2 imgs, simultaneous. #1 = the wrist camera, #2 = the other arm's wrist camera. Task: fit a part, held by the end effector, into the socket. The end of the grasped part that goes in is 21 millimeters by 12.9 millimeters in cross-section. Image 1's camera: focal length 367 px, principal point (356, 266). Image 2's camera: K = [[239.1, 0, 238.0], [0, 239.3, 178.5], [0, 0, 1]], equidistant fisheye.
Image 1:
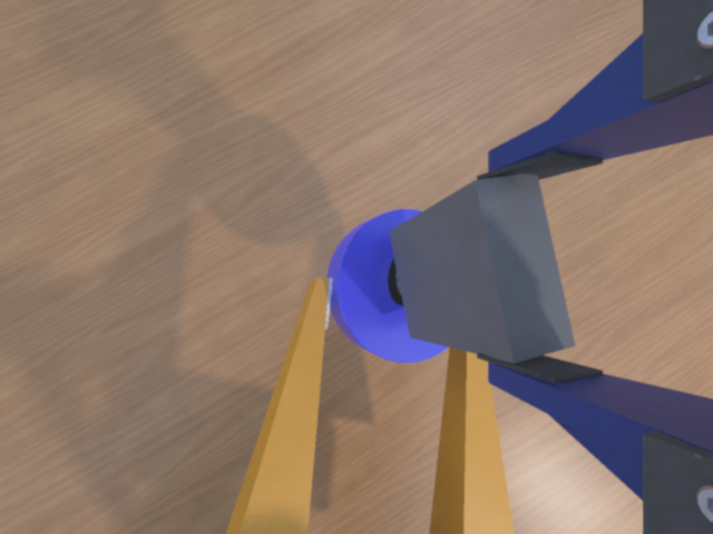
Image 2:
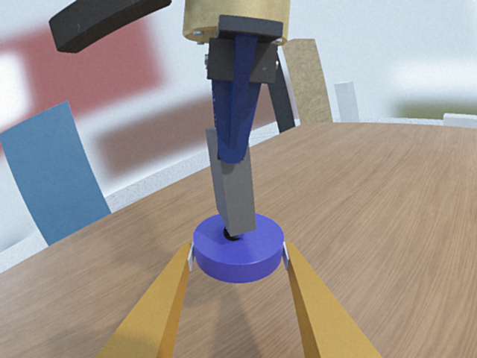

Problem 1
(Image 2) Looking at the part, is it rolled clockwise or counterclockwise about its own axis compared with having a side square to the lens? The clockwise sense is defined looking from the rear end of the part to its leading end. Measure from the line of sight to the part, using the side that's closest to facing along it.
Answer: counterclockwise
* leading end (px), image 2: (236, 231)
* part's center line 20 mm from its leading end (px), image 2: (232, 204)
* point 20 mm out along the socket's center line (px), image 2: (233, 205)
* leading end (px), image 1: (409, 281)
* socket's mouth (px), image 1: (404, 278)
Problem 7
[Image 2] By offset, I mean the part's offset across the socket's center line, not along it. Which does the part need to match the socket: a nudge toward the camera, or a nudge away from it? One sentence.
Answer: It needs a nudge away from the camera.
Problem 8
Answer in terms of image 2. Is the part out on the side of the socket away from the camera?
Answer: No
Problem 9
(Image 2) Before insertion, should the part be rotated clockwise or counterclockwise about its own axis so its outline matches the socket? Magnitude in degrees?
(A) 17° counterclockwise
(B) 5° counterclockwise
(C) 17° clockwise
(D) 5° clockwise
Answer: C
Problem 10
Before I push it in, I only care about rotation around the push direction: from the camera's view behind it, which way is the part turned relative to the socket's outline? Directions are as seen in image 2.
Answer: Counterclockwise
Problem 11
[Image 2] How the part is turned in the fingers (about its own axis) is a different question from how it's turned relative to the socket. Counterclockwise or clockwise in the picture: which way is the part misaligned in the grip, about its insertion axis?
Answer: counterclockwise
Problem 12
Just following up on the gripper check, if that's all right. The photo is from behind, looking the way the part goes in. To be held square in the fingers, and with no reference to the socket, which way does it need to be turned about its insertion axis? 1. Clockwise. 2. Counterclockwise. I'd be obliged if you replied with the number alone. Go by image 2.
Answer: 1
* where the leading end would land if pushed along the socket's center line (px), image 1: (408, 281)
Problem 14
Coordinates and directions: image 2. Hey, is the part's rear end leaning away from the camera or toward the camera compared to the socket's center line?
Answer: away
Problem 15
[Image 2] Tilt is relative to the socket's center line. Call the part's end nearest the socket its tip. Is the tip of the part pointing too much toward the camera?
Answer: Yes
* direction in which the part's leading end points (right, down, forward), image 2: [0.10, 0.94, 0.34]
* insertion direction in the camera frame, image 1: [-0.33, 0.04, 0.94]
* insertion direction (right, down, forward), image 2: [0.00, 0.93, 0.38]
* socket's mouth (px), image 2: (233, 231)
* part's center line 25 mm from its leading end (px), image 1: (437, 277)
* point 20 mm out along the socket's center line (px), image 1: (430, 277)
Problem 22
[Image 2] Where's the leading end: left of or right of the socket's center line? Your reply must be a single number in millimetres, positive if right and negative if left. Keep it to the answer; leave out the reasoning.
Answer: 1.9
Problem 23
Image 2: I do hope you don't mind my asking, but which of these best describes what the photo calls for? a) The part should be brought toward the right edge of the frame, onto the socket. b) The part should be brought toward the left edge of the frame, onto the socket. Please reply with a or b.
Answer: b
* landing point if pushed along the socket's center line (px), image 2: (236, 232)
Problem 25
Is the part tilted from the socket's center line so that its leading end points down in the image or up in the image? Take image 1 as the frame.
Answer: down
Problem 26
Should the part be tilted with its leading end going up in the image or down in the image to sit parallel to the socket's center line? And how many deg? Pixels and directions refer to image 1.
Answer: up, 3°
